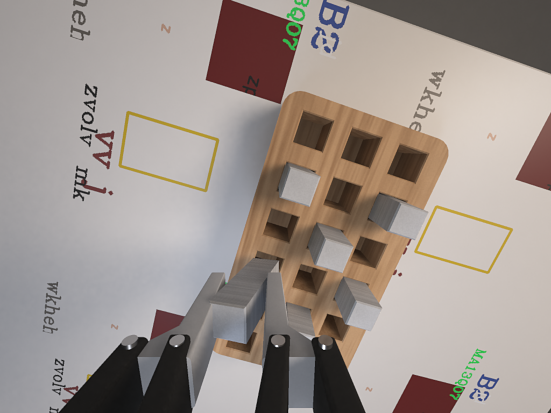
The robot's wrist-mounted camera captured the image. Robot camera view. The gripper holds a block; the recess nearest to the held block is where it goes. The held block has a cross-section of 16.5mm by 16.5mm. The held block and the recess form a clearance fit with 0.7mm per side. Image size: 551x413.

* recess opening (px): x=266, y=267
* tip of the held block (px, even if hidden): x=266, y=271
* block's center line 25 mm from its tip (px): x=252, y=289
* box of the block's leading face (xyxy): [254, 258, 277, 284]
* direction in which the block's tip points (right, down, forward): [0.26, -0.13, 0.96]
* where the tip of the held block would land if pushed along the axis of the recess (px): x=266, y=265
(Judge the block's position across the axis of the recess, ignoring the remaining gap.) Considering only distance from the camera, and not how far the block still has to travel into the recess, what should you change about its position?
Move it farther from the camera
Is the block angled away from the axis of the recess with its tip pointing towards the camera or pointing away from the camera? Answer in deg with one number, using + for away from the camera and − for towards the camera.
4.5
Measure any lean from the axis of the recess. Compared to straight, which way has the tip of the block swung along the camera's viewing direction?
Away from the camera
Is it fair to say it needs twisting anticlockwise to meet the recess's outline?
No
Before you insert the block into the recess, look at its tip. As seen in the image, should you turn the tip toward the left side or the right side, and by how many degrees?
The left side, 15.3 degrees
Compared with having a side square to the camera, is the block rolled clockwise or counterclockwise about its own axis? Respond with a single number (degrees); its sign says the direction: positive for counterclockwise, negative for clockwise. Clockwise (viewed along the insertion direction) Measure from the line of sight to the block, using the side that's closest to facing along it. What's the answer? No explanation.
34.7
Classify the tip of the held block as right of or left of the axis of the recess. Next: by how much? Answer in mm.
0 mm
